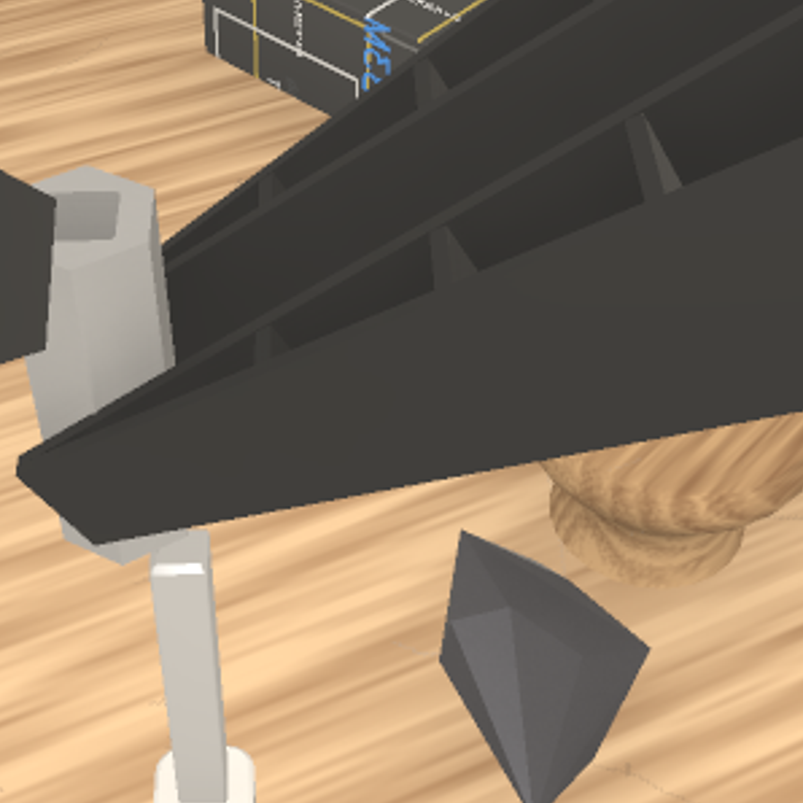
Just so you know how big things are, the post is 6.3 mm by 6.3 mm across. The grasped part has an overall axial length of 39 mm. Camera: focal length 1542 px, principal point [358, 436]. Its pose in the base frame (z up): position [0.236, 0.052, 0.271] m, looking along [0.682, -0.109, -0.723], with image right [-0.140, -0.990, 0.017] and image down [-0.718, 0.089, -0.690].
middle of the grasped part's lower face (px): [128, 513]
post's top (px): [178, 547]
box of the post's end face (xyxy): [153, 528, 204, 566]
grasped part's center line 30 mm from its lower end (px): [92, 296]
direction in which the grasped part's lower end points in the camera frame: [0.00, 0.69, 0.72]
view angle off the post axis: 40°

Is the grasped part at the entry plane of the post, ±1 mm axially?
no
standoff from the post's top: 8.5 mm
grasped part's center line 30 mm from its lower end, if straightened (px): [98, 296]
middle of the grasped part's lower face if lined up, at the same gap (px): [173, 495]
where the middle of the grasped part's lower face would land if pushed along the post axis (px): [135, 564]

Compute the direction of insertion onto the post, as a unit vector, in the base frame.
[0.00, 0.00, -1.00]

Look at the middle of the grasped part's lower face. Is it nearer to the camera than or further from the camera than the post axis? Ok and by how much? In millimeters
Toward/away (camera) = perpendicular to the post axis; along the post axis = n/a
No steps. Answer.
nearer, 1.6 mm

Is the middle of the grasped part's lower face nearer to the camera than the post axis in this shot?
yes

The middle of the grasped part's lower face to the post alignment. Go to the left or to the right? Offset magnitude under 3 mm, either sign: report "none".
right

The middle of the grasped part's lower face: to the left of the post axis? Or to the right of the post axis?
left

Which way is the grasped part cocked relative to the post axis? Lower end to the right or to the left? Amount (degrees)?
right, 1°

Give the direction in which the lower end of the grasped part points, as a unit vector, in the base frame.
[0.00, -0.02, -1.00]
